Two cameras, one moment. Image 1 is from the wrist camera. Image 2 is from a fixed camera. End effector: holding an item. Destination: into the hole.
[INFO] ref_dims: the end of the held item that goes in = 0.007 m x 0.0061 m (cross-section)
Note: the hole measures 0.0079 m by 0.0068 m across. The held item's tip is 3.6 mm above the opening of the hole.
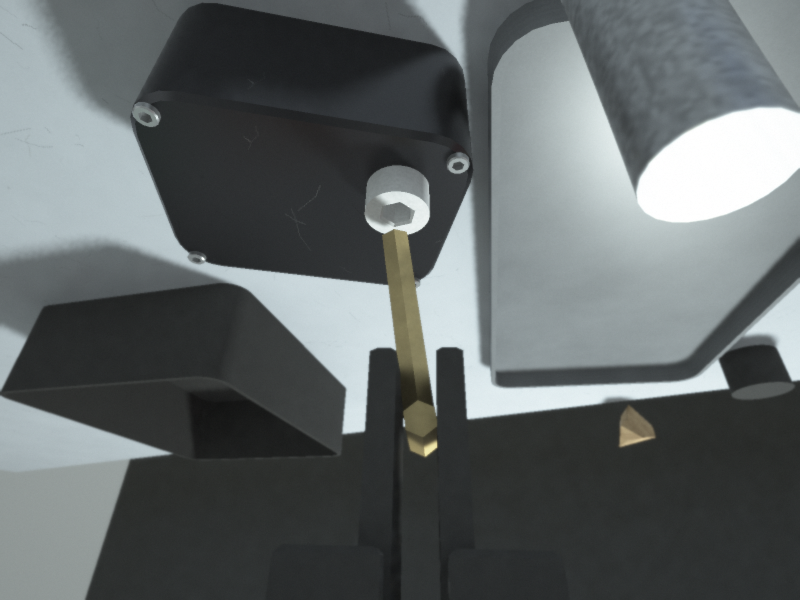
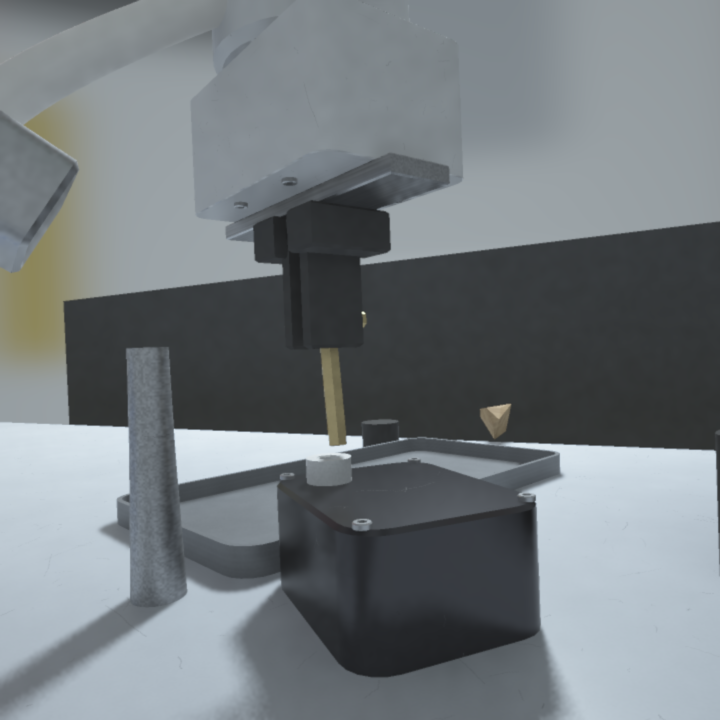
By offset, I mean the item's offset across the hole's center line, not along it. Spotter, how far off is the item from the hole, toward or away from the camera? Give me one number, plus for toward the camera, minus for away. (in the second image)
-1.5 mm
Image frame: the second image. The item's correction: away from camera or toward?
Toward the camera.
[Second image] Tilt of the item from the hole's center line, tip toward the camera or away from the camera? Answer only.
toward
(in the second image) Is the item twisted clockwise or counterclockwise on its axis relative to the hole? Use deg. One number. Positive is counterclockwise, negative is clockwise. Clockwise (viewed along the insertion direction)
14
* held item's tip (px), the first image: (394, 236)
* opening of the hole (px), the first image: (397, 214)
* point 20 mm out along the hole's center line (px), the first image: (394, 284)
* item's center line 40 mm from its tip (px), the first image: (416, 393)
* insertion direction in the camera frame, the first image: [0.03, -0.85, 0.52]
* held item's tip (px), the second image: (338, 445)
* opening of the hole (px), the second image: (328, 457)
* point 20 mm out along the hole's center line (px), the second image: (326, 400)
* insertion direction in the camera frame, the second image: [0.04, 1.00, 0.02]
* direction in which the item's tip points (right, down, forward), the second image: [0.10, 0.99, -0.11]
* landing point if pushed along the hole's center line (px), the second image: (338, 455)
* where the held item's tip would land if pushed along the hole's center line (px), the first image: (395, 225)
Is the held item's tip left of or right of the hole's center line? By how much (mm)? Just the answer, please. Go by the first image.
left, 0.4 mm
